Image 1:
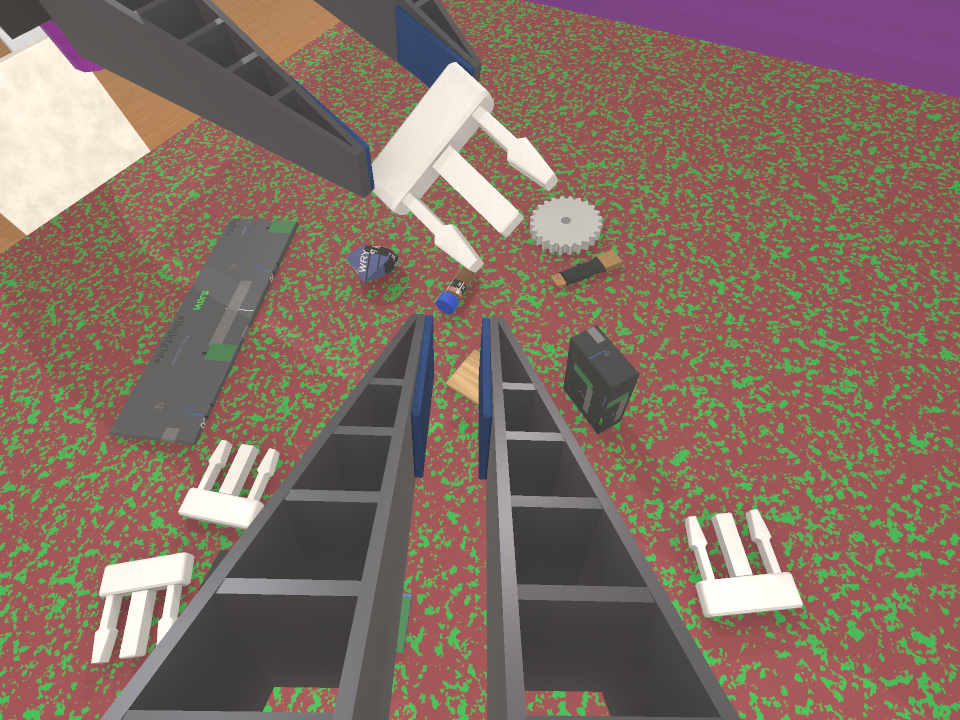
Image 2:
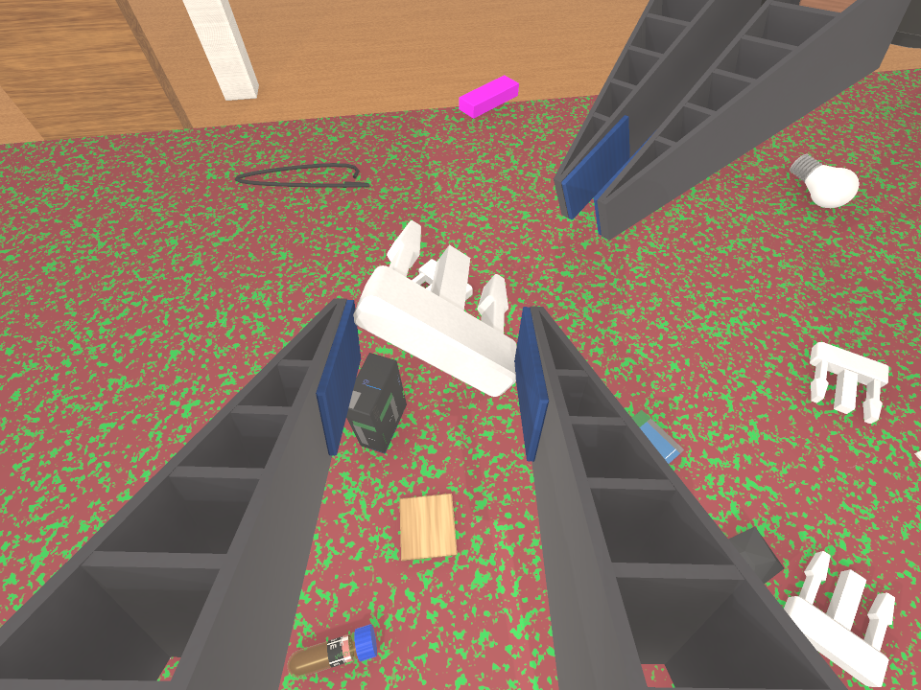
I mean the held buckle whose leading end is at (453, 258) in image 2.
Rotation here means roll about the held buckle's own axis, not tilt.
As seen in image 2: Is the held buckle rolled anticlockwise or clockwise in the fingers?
Clockwise

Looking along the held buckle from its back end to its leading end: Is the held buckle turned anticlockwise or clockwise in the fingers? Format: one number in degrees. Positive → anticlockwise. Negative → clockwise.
-30.8

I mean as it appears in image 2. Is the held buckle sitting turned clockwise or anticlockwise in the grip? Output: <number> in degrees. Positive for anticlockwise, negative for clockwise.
-30.8
